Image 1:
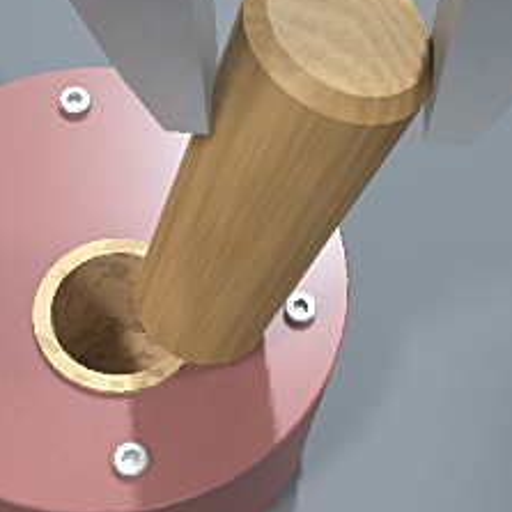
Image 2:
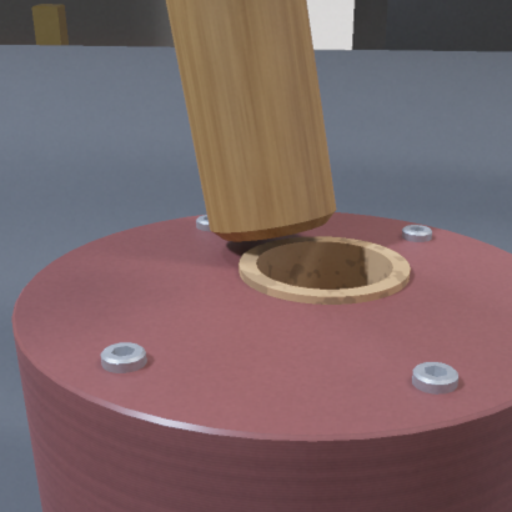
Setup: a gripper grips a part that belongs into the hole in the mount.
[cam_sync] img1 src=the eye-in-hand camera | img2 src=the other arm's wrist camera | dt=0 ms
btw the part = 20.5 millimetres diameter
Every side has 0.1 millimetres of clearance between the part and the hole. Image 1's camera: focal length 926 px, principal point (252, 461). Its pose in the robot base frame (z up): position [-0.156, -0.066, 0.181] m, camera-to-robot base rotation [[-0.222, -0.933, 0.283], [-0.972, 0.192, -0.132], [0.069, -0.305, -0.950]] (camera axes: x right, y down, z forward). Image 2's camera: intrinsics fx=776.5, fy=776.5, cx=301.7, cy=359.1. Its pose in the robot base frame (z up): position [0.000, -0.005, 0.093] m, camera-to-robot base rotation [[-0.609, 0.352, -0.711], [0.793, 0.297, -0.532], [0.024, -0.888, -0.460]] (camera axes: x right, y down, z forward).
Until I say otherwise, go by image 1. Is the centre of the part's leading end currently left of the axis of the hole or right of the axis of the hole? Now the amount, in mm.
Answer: 12.1 mm right
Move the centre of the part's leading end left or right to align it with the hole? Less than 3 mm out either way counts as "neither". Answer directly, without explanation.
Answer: Left
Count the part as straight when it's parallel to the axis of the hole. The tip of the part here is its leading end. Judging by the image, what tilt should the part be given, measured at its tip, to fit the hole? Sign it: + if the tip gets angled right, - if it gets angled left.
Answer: 14°
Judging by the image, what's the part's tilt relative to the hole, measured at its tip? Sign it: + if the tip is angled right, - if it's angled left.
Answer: -14°
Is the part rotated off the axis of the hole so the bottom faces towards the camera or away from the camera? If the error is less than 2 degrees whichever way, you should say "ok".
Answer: ok
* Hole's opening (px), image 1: (118, 312)
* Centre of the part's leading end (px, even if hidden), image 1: (198, 307)
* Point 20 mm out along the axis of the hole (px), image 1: (108, 243)
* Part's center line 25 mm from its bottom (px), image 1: (248, 214)
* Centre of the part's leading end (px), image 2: (274, 229)
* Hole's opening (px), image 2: (324, 263)
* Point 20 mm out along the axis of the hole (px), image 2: (329, 128)
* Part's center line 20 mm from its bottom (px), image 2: (253, 99)
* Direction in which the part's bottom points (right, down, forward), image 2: [0.15, 0.94, 0.31]
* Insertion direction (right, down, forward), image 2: [-0.02, 0.89, 0.46]
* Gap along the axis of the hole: 2.2 mm
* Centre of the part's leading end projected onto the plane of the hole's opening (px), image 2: (274, 242)
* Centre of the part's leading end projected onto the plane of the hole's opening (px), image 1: (198, 314)
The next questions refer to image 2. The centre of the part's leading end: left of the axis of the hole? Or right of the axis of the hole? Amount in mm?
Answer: 7.9 mm left
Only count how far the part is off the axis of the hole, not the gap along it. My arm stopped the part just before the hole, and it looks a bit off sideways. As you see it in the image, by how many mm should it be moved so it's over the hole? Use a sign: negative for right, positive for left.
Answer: -7.9 mm
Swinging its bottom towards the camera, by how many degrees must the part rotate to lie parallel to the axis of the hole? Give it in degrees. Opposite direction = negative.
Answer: -9
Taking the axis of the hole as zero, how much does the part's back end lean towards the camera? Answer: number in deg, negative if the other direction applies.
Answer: -9
